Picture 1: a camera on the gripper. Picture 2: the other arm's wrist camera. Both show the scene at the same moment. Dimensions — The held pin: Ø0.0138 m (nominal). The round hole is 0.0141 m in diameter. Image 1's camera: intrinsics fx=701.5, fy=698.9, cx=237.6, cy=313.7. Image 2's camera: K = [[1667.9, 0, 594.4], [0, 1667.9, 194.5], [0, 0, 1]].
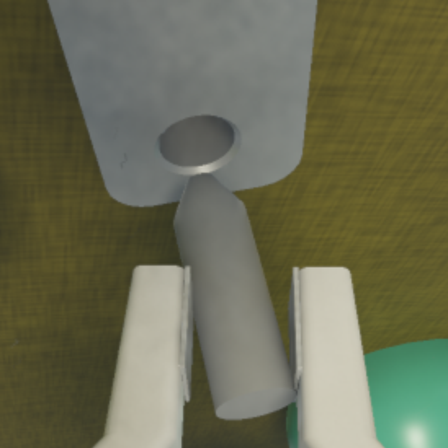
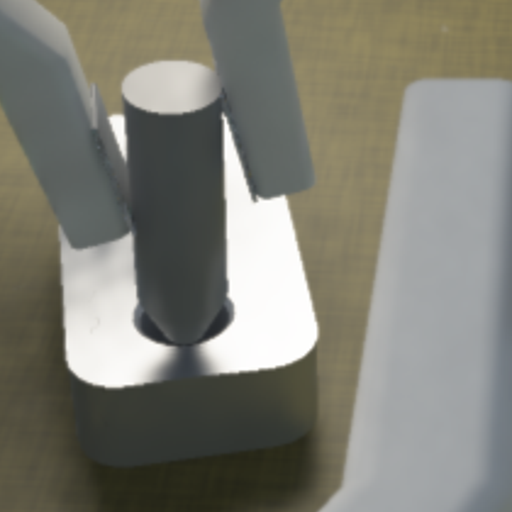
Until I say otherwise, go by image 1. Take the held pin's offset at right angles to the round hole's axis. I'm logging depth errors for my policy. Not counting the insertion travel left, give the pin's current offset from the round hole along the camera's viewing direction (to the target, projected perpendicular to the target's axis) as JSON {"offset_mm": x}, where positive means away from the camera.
{"offset_mm": 7.4}
